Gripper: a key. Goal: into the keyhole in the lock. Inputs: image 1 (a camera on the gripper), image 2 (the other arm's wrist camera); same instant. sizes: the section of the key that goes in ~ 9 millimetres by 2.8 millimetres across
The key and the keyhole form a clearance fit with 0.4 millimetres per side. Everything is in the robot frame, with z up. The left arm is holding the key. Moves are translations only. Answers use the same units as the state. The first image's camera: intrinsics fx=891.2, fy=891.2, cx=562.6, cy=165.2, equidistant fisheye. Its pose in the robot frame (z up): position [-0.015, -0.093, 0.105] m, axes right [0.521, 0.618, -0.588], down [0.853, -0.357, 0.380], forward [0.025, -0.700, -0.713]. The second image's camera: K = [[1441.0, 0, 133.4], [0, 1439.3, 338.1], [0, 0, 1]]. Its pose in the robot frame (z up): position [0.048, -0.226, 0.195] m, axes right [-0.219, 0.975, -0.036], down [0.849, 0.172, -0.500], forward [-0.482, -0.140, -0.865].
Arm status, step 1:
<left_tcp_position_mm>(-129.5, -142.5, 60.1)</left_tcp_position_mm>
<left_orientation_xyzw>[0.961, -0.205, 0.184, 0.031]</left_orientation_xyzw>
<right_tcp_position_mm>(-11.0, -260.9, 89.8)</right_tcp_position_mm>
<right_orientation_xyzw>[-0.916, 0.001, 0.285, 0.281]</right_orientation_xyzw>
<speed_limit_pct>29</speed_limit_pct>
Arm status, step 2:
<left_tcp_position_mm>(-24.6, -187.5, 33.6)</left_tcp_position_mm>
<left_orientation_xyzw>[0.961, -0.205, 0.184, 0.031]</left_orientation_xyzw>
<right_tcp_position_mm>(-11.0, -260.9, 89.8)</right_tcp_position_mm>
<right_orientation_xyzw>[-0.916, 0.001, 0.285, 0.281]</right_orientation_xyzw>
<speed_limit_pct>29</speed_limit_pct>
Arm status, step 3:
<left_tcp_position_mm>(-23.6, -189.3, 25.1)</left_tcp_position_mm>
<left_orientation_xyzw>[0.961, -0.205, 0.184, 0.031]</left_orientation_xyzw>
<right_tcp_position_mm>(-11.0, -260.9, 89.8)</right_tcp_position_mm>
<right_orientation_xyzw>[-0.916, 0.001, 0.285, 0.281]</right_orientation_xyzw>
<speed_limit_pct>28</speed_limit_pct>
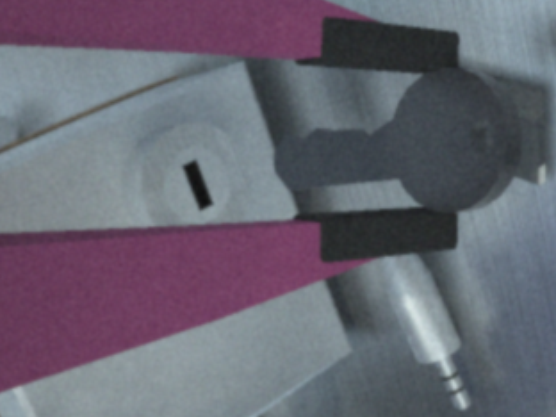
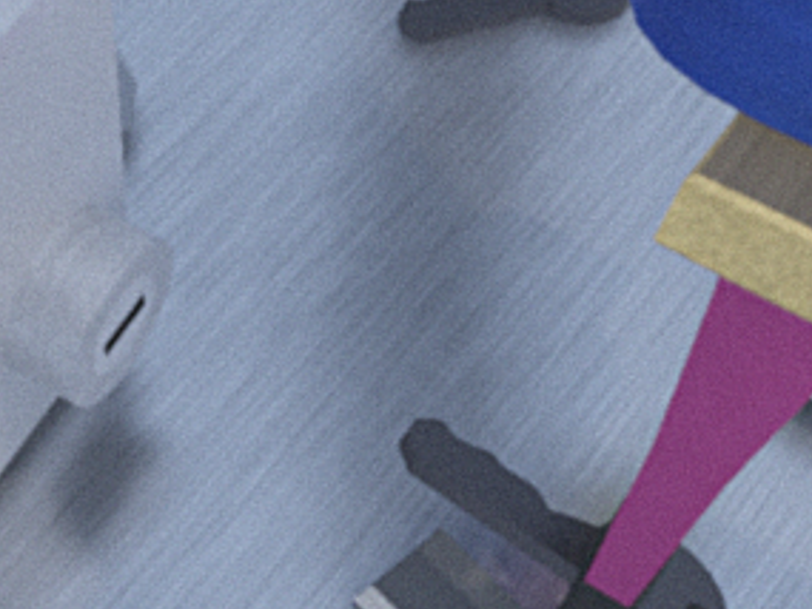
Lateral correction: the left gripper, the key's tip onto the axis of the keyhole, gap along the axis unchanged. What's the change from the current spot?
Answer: (3.8, -1.4, -2.9)
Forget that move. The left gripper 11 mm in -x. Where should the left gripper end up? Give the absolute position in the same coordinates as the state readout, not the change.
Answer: (-34.6, -189.3, 25.1)
